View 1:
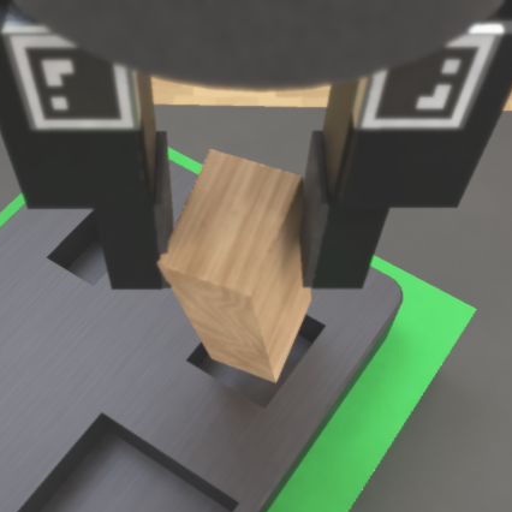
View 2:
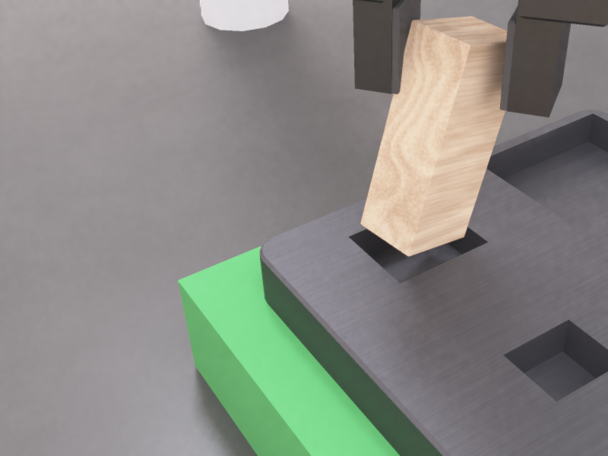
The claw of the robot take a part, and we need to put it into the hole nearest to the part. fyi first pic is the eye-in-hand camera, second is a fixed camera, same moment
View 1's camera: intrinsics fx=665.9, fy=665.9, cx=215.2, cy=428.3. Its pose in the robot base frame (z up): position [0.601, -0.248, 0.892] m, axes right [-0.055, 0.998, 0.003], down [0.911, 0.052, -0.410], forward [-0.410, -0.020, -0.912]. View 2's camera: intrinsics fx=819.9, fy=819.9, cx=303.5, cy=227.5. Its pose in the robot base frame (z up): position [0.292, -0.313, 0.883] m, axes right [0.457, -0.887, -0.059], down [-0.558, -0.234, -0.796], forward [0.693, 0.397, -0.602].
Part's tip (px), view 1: (261, 329)
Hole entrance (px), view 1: (256, 342)
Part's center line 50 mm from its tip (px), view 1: (240, 256)
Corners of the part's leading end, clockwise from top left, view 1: (247, 278), (311, 300), (276, 383), (211, 359)
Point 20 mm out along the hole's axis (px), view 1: (261, 305)
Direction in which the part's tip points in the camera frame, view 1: [0.16, 0.20, 0.97]
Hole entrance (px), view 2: (417, 239)
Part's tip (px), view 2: (412, 231)
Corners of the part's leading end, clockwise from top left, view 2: (360, 224), (416, 207), (463, 237), (408, 257)
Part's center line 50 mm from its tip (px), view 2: (455, 85)
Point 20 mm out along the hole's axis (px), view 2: (419, 188)
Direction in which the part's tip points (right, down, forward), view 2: [-0.19, 0.86, 0.48]
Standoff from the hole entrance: 4 mm
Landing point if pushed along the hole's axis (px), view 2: (412, 241)
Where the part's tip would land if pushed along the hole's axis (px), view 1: (260, 337)

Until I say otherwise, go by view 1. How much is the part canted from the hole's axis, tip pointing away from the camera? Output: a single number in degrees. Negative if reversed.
13.9

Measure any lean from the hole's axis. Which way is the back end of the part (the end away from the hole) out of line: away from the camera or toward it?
Toward it

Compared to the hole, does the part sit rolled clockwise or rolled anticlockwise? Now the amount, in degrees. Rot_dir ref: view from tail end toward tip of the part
Anticlockwise, 10.1°

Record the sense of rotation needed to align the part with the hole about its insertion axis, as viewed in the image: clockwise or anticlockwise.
clockwise

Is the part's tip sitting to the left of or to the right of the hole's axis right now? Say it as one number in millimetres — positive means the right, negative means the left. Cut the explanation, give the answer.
1

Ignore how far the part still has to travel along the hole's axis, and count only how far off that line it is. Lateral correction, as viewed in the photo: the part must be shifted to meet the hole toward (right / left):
Left

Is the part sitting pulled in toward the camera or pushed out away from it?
Pushed out away from the camera, 2 mm.

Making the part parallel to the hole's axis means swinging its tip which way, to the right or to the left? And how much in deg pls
Left, 8.0°

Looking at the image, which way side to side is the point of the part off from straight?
Right

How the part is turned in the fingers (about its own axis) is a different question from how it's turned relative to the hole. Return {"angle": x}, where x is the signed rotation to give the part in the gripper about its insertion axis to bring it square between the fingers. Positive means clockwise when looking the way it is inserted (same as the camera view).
{"angle": -23.9}
